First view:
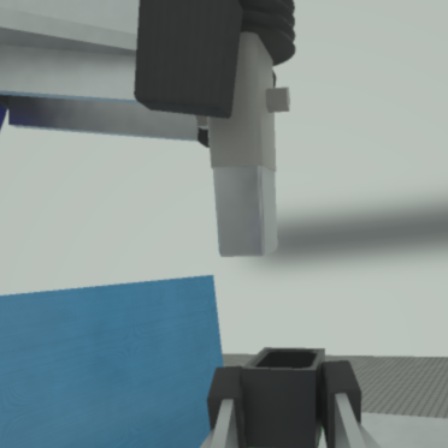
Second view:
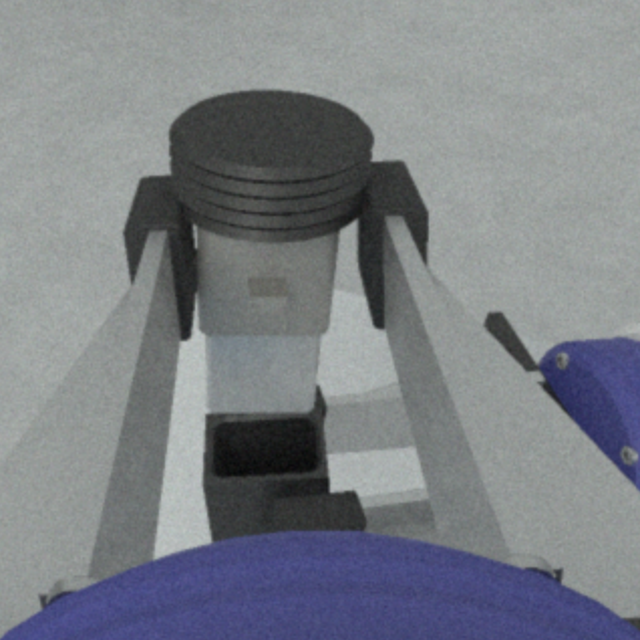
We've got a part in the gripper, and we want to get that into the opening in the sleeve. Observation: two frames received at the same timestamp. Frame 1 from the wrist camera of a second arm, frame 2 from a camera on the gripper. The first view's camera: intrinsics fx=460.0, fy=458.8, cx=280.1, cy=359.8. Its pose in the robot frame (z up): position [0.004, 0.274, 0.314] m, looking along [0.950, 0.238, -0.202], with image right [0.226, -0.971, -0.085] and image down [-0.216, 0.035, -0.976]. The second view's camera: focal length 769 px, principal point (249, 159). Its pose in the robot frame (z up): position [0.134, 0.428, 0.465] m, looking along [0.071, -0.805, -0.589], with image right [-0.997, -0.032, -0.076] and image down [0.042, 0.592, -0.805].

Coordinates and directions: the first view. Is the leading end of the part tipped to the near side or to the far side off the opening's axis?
Far side
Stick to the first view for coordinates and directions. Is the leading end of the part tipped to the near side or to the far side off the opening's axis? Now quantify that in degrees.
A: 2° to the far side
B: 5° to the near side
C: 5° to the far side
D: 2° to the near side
C
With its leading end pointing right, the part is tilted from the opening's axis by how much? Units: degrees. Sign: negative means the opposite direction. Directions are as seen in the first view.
1
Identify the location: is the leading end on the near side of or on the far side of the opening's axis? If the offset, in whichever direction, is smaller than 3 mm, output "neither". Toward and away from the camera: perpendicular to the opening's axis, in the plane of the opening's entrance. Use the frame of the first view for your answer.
neither
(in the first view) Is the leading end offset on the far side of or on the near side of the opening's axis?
Far side
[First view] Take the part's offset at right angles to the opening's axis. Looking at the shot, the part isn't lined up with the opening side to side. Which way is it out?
Left
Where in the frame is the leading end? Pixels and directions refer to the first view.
(250, 252)
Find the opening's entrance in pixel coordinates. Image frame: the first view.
(287, 357)
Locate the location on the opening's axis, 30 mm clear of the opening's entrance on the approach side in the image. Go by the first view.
(285, 264)
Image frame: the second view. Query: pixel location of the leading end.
(259, 389)
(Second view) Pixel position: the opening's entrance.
(264, 443)
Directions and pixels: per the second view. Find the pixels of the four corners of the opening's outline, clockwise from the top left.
(213, 420), (313, 414), (319, 469), (211, 475)
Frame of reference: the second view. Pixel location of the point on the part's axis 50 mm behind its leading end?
(267, 212)
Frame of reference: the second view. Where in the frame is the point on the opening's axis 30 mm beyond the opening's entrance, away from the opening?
(257, 364)
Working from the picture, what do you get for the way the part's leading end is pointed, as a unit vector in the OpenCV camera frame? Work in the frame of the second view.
[-0.03, 0.85, 0.53]
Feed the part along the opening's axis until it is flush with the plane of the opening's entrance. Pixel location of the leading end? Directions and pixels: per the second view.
(267, 481)
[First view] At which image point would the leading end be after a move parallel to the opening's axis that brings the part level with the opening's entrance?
(253, 356)
